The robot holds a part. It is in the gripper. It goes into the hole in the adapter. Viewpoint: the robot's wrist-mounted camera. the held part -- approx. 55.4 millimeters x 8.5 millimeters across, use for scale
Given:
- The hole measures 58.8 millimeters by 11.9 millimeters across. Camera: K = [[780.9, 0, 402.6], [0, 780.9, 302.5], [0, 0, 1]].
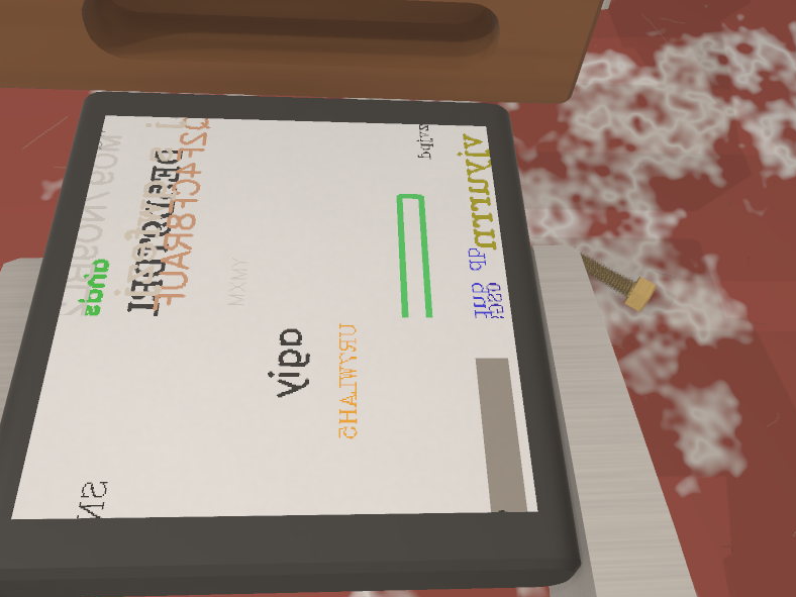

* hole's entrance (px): (296, 31)
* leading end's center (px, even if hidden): (302, 117)
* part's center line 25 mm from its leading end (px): (295, 272)
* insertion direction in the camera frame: [-0.04, -0.84, 0.54]
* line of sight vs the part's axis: 44 deg
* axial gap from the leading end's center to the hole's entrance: 16.7 mm
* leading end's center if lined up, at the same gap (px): (292, 114)
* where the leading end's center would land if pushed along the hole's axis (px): (305, 35)

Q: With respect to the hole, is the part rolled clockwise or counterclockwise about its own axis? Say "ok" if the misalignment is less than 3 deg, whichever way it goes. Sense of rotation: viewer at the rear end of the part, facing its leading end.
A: ok

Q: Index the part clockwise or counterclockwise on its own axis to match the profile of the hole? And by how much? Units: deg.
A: 0 deg

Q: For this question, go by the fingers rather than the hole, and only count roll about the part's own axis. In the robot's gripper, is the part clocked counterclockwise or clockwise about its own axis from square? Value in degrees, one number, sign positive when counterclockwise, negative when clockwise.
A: -4

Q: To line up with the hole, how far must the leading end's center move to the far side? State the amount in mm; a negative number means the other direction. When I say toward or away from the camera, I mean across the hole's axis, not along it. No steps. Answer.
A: -0.4

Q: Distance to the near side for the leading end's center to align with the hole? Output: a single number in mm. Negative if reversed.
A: 0.4
